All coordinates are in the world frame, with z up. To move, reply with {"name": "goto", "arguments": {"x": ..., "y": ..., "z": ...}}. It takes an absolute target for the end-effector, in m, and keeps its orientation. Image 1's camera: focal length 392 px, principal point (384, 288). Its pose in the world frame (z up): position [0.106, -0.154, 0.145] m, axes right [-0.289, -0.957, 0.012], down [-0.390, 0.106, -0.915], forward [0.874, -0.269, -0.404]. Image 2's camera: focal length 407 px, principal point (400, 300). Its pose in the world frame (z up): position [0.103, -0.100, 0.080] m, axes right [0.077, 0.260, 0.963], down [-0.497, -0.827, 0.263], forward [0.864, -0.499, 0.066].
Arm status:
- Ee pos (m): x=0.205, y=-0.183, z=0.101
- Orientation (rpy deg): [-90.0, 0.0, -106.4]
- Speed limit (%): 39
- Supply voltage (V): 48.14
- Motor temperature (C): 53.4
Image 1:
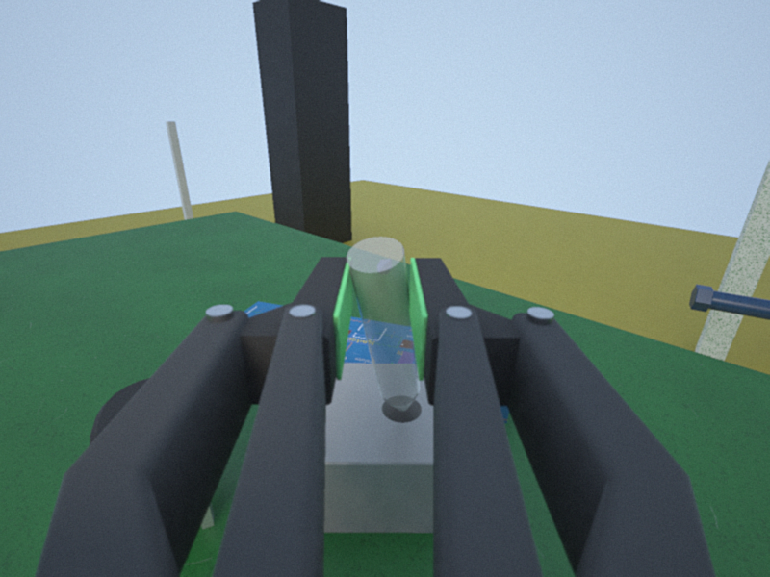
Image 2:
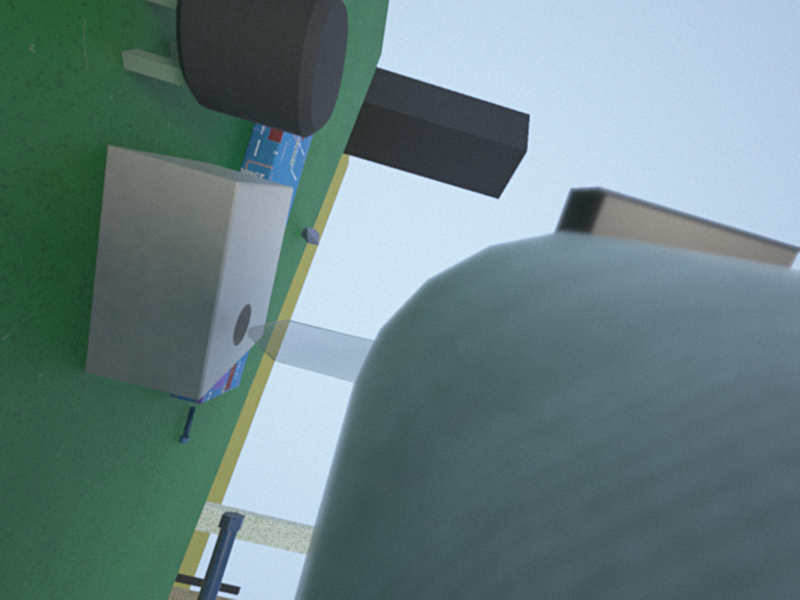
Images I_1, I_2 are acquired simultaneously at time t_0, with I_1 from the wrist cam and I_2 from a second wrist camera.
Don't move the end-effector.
{"name": "goto", "arguments": {"x": 0.205, "y": -0.183, "z": 0.101}}
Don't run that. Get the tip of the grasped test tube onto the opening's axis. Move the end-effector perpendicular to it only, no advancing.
{"name": "goto", "arguments": {"x": 0.209, "y": -0.184, "z": 0.101}}
